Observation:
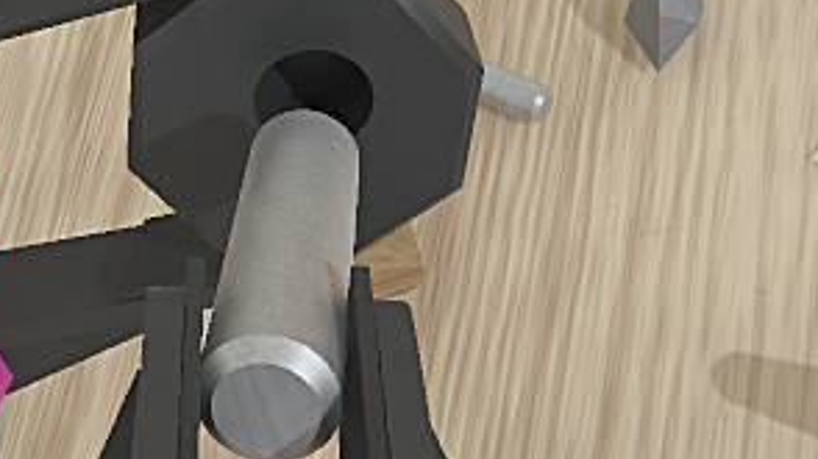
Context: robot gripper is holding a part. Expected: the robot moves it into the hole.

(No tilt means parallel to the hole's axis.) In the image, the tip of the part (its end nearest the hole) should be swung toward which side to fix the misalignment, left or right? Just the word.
left

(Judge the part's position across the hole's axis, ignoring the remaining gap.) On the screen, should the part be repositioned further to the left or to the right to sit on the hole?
It should be repositioned further to the right.

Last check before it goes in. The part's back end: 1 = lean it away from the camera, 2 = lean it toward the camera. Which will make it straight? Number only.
1

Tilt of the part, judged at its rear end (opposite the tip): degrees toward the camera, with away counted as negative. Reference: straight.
12°
